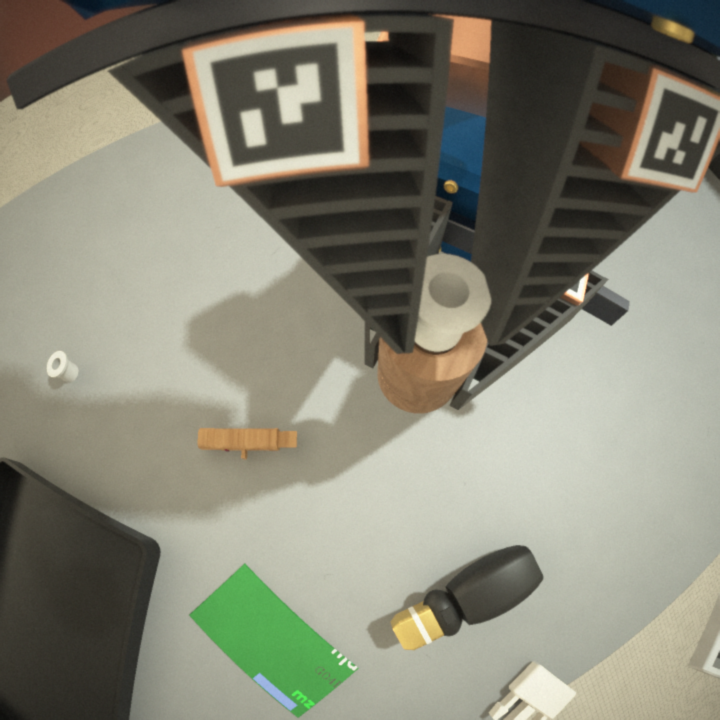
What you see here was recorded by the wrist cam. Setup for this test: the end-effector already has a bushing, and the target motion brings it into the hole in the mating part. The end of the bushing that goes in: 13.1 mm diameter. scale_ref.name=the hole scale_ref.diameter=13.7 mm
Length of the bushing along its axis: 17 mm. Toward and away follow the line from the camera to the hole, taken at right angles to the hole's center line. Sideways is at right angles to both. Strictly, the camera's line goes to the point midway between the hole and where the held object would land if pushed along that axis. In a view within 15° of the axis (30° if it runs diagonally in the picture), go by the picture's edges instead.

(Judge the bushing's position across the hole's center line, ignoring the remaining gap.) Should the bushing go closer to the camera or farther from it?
Farther

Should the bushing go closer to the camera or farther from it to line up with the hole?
Farther

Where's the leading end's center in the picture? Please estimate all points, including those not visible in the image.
(435, 325)

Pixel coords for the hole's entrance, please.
(435, 328)

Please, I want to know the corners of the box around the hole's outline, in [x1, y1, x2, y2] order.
[408, 305, 460, 353]

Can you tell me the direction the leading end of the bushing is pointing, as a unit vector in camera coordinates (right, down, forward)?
[-0.01, 0.34, 0.94]

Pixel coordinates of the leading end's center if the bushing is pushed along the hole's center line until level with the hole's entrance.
(430, 339)
